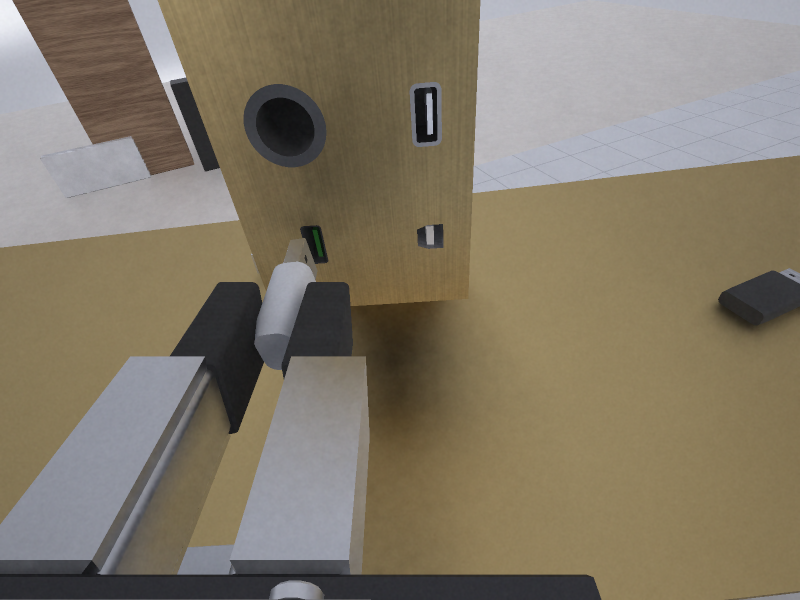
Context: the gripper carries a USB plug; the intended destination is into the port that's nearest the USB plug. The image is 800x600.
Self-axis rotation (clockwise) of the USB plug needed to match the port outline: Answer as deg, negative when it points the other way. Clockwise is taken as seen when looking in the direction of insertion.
+5

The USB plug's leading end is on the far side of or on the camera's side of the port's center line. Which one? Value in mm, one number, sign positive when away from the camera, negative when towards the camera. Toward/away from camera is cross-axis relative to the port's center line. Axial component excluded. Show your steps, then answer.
Tip at (304, 255), port at (314, 245)
Gap along the axis ≈ 6.5 mm
Pushed straight in, it lands at (307, 243)
Its miss has a component of 0.3 px towards the camera
Scale that way ≈ 2.72 px/mm
Offset = 0.3 / 2.72 = 0.1 mm
So: -0.1

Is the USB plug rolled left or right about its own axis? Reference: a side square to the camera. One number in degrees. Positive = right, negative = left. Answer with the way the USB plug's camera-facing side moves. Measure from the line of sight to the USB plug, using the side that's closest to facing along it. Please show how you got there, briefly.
Across its tip, its midline runs from (296, 256) to (311, 254)
Square to the camera, that would run from (296, 253) to (312, 257)
So it's rolled about 30° left
So: -30

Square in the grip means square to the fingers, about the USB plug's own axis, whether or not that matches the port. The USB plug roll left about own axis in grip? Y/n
yes

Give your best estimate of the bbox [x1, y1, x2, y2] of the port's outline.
[301, 226, 327, 262]

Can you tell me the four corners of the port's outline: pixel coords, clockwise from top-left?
(301, 227), (318, 226), (327, 261), (310, 262)

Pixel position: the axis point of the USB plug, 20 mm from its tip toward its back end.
(292, 301)

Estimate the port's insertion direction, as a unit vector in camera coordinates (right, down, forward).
[0.00, -0.67, 0.74]

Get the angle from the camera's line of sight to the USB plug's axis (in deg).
37

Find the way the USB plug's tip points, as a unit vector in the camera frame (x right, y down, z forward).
[0.00, -0.67, 0.74]

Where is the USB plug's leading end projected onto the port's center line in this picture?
(311, 258)

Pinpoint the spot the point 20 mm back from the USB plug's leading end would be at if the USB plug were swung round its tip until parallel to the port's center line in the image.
(292, 301)
